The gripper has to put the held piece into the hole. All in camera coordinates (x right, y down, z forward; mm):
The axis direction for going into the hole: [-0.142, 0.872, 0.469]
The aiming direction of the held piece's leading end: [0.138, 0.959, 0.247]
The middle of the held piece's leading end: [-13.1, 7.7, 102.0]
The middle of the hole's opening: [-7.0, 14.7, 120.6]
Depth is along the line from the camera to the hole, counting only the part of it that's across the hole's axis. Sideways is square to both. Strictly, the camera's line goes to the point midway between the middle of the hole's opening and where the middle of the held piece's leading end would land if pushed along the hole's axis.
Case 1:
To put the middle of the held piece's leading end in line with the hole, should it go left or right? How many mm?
8 mm right
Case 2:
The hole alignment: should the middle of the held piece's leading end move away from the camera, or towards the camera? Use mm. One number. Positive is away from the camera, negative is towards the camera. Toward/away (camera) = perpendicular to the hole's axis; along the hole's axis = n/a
13
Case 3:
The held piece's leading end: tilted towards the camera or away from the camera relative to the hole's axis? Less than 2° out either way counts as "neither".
Towards
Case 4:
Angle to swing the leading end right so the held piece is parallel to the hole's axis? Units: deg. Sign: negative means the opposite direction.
-16
